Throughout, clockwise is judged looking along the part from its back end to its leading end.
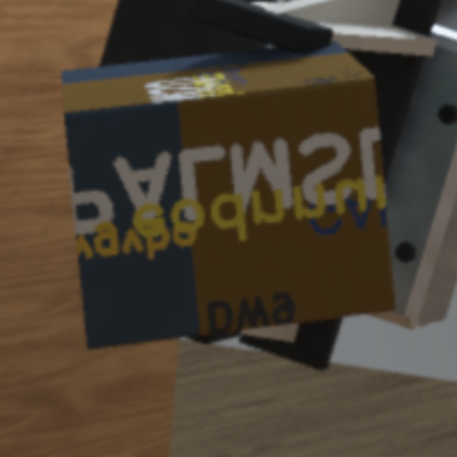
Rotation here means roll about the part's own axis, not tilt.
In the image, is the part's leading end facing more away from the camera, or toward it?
Toward
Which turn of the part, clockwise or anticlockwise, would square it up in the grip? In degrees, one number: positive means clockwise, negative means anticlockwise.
-23
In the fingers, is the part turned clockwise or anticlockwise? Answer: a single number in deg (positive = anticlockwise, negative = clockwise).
-23
